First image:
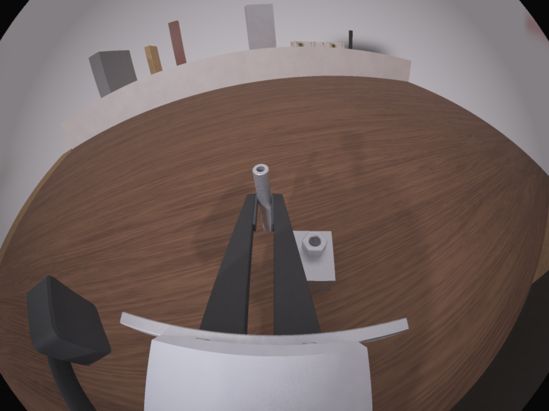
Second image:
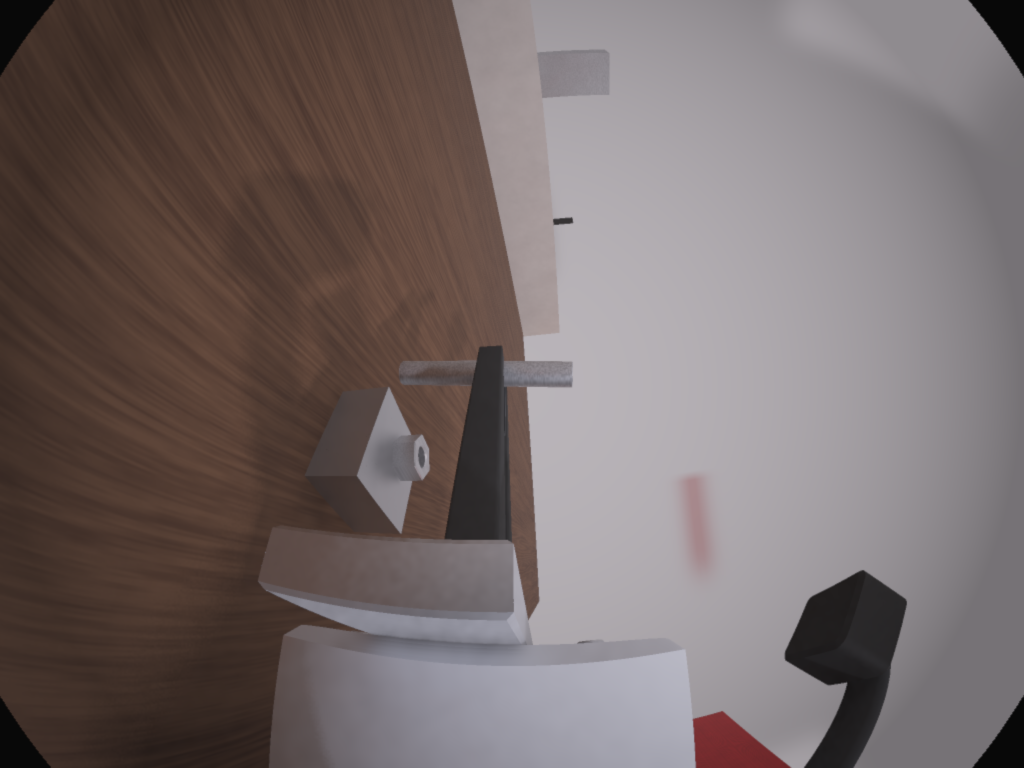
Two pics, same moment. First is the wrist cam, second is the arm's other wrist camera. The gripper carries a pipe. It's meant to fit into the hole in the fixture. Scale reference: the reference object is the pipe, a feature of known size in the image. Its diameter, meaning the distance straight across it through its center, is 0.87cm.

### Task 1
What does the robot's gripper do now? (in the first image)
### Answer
Tilt the pipe's tail end 7 degrees away from the camera, pivoting on its tip. Shift the pipe 35 mm right and 13 mm towards the camera. Then push it straight in.
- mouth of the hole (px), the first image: (314, 240)
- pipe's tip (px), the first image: (268, 226)
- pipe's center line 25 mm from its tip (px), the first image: (265, 208)
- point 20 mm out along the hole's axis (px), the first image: (317, 224)
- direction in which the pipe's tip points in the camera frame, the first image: [0.05, 0.59, 0.80]
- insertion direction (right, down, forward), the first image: [0.08, 0.69, 0.72]
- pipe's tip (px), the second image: (404, 372)
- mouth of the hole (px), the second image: (422, 457)
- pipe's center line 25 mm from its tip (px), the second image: (468, 373)
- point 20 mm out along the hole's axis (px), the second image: (469, 454)
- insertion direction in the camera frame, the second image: [-0.99, 0.10, 0.10]
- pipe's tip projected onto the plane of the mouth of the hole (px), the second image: (399, 373)
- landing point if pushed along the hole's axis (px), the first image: (268, 228)
